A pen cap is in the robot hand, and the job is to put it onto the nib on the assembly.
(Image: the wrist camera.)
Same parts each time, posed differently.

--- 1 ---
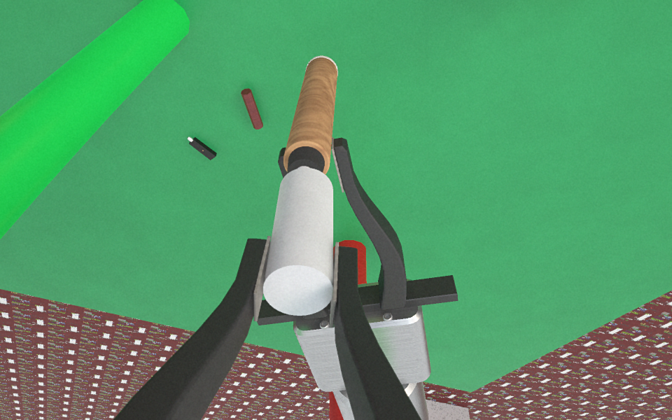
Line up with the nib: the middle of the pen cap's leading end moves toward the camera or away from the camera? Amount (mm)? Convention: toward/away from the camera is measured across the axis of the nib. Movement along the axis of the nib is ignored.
Away, 4.9 mm
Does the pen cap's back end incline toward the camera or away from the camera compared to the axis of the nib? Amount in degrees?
Away, 1°
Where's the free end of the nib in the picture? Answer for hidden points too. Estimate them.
(303, 182)
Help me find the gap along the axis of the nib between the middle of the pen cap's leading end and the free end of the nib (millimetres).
12.3 mm

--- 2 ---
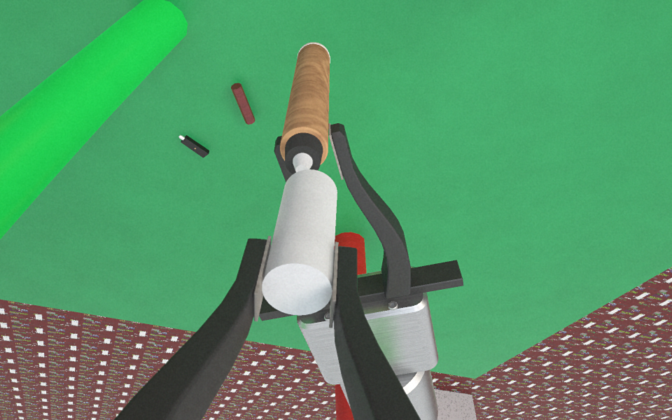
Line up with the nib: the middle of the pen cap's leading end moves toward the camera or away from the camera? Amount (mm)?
Toward, 2.3 mm
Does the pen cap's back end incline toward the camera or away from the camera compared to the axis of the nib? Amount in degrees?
0°
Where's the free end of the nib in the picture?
(301, 170)
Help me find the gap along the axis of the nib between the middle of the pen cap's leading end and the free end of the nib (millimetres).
9.9 mm

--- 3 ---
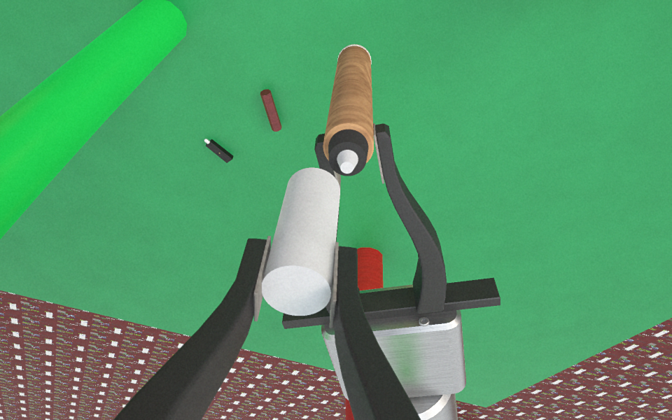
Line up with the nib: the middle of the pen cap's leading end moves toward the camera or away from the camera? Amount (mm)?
Toward, 8.7 mm
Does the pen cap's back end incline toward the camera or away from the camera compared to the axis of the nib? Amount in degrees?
Away, 3°
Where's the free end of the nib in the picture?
(347, 167)
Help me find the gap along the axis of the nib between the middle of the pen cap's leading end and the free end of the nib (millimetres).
2.2 mm

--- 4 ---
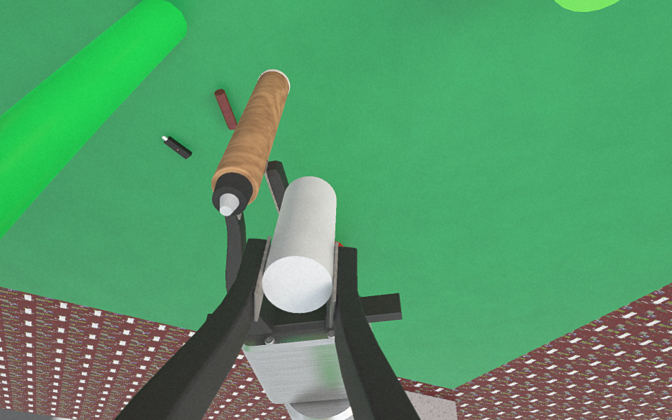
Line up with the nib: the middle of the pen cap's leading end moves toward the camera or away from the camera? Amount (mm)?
Away, 17.0 mm
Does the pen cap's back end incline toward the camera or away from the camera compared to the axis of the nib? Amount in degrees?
Toward, 6°
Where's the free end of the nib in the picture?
(225, 211)
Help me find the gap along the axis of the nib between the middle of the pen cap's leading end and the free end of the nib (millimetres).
4.7 mm

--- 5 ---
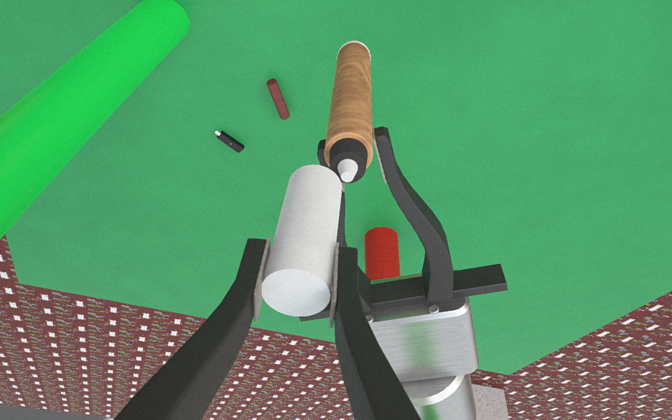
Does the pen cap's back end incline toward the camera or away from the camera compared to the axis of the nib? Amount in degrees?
Away, 3°
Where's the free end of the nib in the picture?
(347, 176)
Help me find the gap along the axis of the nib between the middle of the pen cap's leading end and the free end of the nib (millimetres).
7.1 mm

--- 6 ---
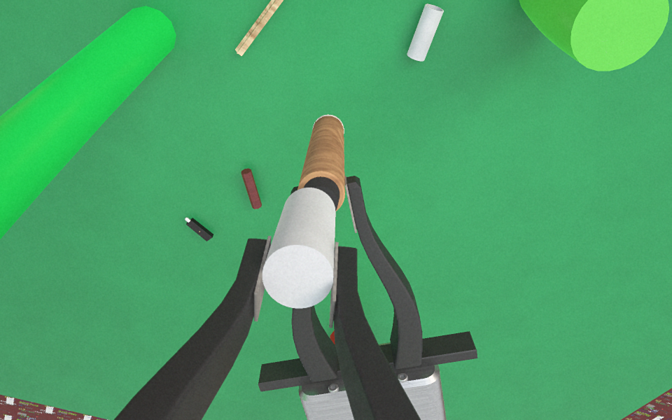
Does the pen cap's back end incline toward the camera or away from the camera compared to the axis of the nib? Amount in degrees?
Toward, 2°
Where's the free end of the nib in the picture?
(319, 209)
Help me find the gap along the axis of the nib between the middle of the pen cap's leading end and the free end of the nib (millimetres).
3.1 mm

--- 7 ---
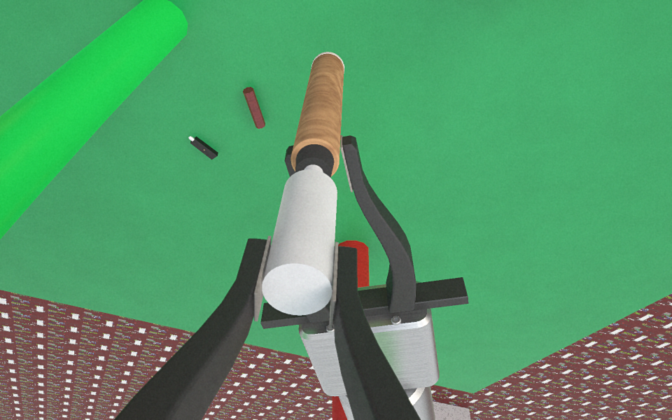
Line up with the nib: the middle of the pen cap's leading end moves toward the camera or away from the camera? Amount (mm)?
0.0 mm
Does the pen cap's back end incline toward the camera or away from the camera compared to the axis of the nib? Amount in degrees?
0°
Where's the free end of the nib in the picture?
(312, 182)
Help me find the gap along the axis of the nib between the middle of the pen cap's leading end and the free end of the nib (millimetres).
6.5 mm

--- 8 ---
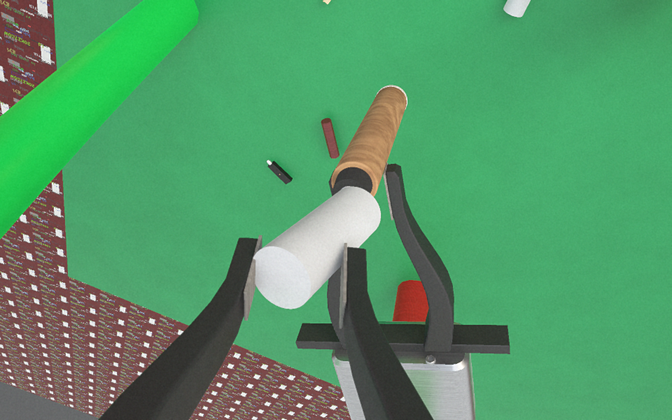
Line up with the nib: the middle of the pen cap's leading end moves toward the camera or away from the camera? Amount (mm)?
Away, 3.3 mm
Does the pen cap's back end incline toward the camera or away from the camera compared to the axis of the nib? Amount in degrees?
Toward, 1°
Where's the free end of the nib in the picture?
(345, 202)
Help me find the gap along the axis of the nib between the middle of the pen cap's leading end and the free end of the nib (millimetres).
8.2 mm
